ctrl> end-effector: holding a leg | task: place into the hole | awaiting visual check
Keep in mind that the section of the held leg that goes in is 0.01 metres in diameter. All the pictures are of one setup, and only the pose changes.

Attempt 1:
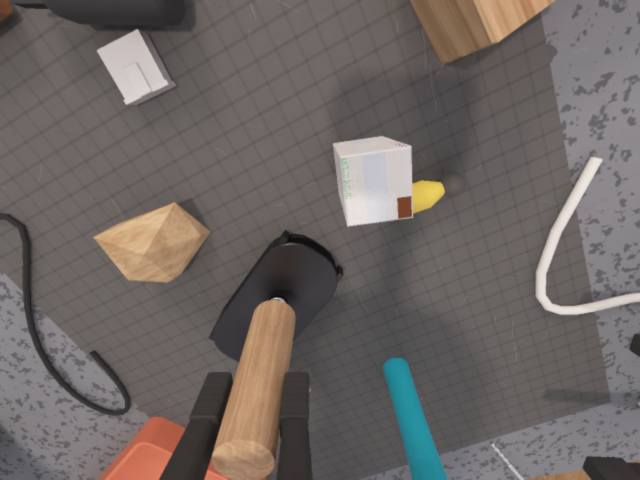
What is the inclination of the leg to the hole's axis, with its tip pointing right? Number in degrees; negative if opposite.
0

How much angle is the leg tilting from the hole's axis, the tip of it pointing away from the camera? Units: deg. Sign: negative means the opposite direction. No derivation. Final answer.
0

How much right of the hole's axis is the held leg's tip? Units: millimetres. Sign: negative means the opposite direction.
-0.1

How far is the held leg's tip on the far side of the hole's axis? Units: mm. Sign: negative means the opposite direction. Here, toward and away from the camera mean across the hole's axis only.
-0.5
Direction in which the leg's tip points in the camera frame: [0.00, -0.37, 0.93]

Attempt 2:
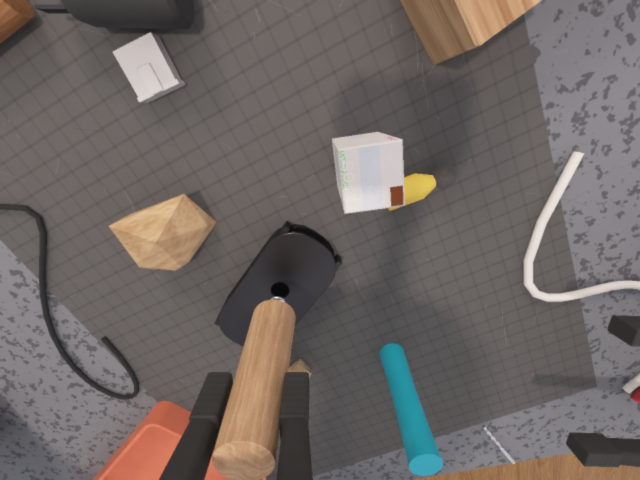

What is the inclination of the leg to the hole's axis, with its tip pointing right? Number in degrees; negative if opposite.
0

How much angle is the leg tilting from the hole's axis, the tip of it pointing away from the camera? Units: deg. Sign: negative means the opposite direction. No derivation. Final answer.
0

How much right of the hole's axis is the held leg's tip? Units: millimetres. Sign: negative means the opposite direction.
0.1

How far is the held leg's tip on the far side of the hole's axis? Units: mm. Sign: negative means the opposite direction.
0.3
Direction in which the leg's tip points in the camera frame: [-0.01, -0.38, 0.92]

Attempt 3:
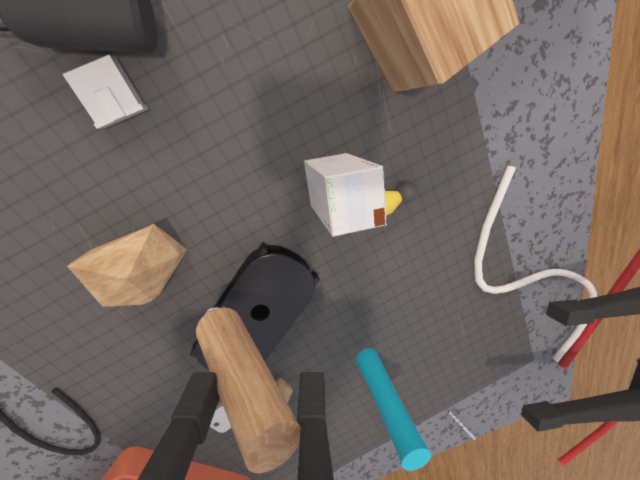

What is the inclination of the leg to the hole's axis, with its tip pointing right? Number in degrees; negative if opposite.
-18

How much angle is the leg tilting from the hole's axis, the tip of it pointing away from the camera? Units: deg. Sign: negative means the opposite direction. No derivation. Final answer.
4

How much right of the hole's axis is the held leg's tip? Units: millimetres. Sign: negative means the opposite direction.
-24.9

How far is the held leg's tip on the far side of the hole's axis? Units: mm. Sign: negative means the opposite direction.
-5.1
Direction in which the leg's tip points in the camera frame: [-0.51, -0.30, 0.81]
